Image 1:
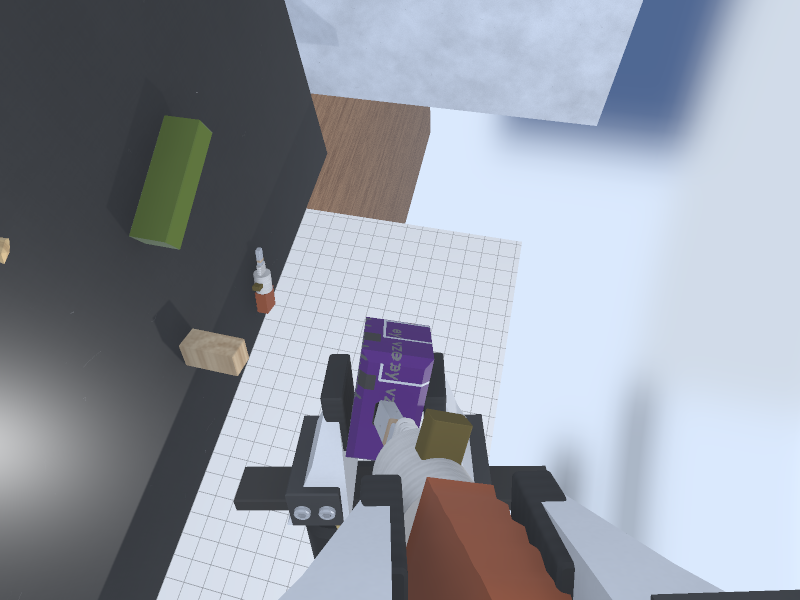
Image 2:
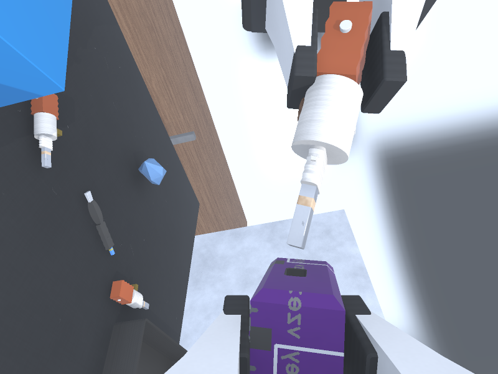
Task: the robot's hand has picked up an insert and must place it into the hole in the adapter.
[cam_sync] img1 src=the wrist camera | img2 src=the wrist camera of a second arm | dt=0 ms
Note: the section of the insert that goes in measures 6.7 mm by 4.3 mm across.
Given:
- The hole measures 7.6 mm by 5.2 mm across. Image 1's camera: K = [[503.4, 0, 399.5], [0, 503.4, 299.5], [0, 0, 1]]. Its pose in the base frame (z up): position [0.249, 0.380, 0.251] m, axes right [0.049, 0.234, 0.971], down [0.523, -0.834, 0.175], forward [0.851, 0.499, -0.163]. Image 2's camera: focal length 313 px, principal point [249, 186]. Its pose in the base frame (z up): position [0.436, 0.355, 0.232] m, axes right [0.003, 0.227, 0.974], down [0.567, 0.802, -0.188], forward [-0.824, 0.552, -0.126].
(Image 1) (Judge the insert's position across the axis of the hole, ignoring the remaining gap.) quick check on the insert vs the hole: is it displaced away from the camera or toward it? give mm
toward the camera, 4.9 mm
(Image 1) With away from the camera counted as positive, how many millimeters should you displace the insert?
4.9 mm
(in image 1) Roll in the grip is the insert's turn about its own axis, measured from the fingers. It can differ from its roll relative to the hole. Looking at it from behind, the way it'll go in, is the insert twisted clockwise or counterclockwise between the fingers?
clockwise
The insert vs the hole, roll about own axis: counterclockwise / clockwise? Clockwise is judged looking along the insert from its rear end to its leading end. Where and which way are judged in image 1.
clockwise
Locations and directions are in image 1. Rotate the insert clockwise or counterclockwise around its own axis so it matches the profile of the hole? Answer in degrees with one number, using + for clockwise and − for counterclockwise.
-8
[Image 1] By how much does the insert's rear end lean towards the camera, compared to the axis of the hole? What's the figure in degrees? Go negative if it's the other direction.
12
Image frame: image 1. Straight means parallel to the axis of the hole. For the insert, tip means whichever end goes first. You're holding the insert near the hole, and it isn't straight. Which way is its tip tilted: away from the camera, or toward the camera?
away
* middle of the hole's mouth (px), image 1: [383, 415]
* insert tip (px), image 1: [384, 412]
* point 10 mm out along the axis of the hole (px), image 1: [382, 439]
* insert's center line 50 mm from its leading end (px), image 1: [448, 540]
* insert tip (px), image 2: [295, 246]
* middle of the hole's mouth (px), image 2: [295, 272]
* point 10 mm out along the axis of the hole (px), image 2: [297, 233]
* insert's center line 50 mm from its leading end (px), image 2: [336, 86]
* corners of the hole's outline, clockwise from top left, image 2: [286, 267], [306, 269], [305, 276], [284, 275]
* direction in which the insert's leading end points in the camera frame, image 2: [-0.28, 0.94, -0.19]
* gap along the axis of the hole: 5.7 mm
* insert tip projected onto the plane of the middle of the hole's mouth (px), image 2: [294, 267]
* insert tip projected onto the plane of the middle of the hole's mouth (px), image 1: [384, 399]
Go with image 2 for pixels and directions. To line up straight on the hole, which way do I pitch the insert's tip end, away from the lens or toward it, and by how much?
Away from the lens, 13°
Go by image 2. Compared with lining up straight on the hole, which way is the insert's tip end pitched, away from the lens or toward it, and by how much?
Toward the lens, 13°
